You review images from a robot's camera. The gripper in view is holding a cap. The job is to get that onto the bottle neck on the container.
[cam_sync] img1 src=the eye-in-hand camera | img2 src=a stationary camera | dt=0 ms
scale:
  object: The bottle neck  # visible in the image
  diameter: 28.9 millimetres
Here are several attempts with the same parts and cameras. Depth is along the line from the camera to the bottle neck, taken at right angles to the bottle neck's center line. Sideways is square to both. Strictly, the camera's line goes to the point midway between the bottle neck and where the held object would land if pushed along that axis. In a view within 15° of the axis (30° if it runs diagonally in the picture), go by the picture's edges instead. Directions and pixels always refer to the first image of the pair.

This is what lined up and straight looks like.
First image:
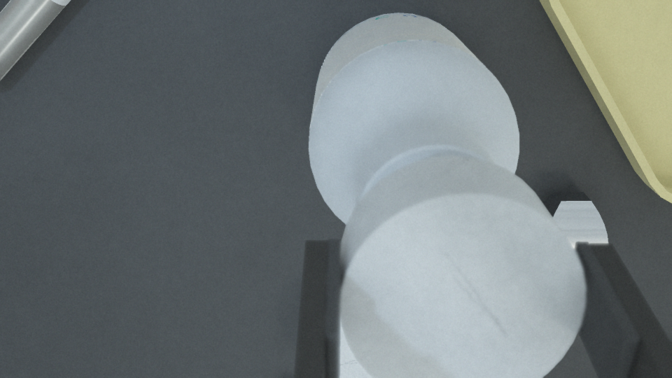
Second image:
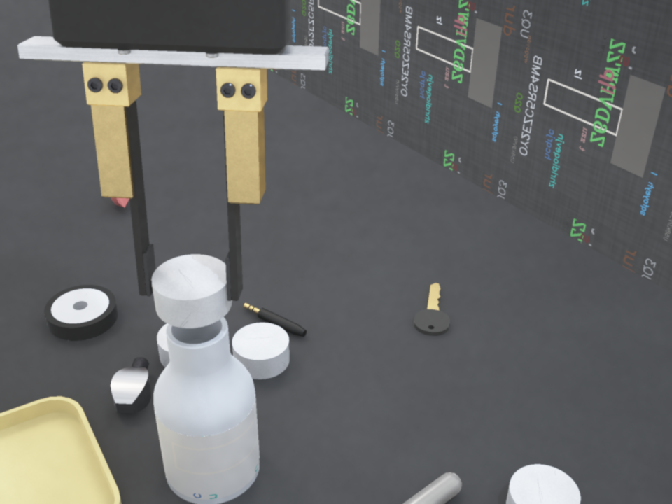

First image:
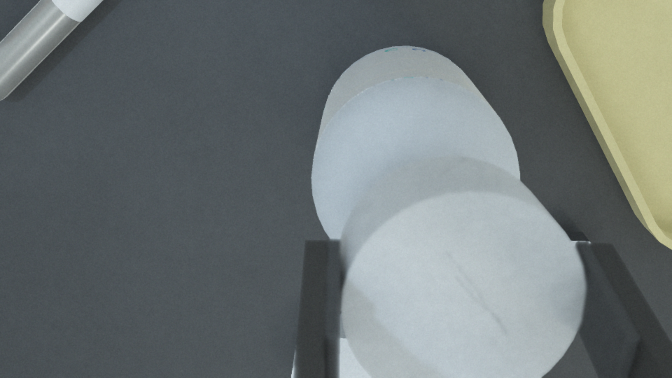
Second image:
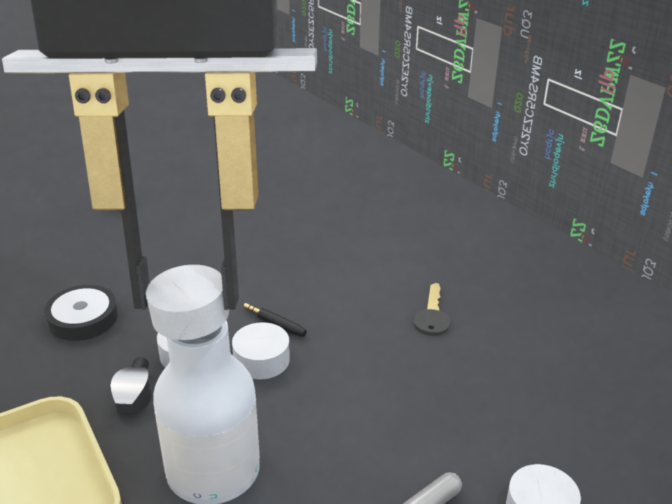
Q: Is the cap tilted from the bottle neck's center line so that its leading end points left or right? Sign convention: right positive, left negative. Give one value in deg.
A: -3

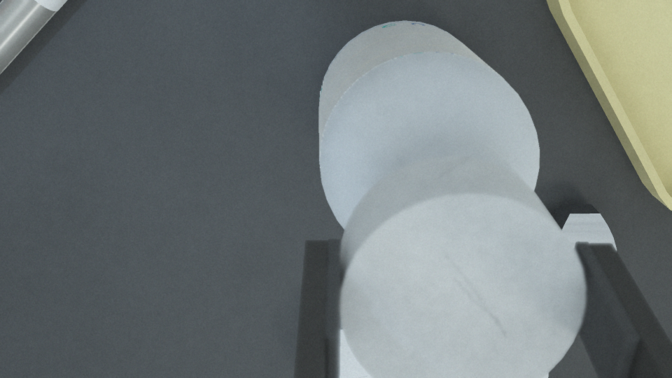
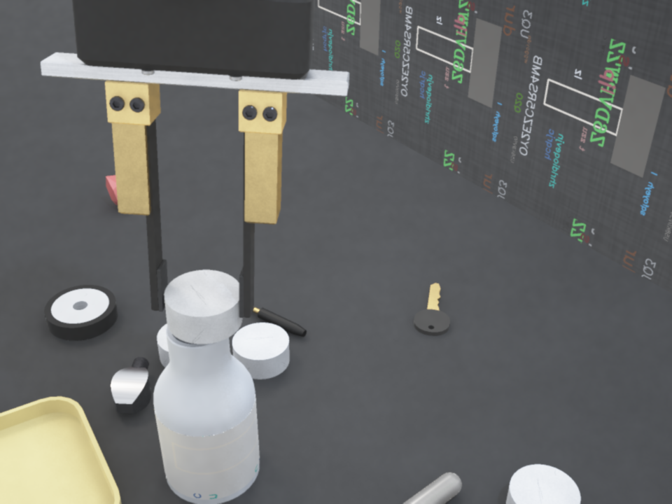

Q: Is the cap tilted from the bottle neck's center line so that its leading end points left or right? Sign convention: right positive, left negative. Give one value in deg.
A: 2
